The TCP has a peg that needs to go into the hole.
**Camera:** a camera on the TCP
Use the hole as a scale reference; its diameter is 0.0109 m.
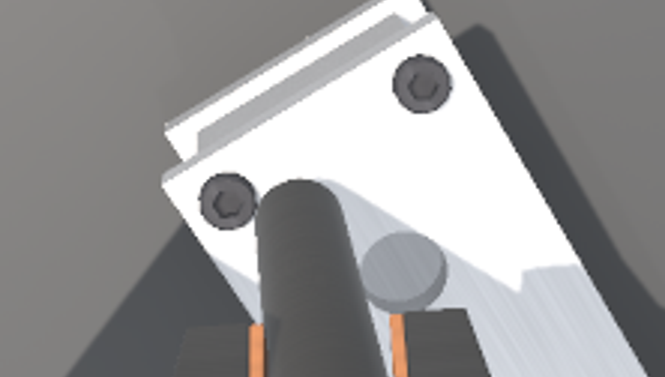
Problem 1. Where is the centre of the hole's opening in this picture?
(403, 273)

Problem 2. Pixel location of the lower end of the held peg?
(299, 221)

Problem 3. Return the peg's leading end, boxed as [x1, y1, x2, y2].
[254, 178, 343, 263]

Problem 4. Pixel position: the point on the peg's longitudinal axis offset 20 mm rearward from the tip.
(309, 279)

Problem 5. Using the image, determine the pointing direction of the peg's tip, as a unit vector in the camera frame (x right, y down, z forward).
[-0.12, -0.28, 0.95]

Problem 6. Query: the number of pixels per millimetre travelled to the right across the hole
8.2

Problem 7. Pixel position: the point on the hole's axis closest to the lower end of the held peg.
(411, 293)

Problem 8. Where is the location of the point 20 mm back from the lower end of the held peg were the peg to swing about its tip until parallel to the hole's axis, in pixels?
(312, 283)

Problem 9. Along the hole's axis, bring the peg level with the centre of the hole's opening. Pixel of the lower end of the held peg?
(295, 203)

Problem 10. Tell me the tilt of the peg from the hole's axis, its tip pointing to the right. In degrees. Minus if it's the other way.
0.5

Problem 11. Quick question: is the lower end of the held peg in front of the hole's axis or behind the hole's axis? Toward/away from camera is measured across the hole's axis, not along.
in front
